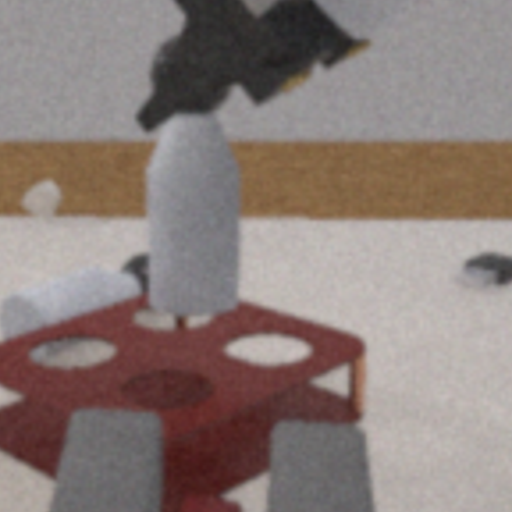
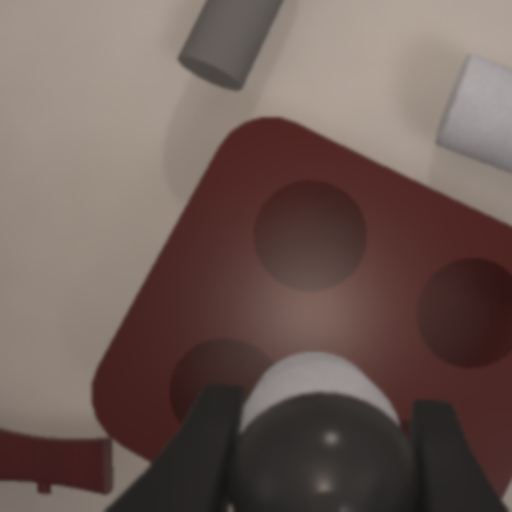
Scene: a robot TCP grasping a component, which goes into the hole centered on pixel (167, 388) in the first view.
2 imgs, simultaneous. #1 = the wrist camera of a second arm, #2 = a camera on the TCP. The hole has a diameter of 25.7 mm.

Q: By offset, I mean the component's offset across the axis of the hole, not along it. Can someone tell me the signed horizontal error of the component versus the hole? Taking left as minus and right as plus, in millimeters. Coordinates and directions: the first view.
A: +7.9 mm
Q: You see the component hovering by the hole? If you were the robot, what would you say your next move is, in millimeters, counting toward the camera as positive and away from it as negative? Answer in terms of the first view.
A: +17.6 mm
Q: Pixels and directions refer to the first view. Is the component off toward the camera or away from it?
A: away
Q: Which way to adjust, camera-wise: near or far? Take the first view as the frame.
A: Near.
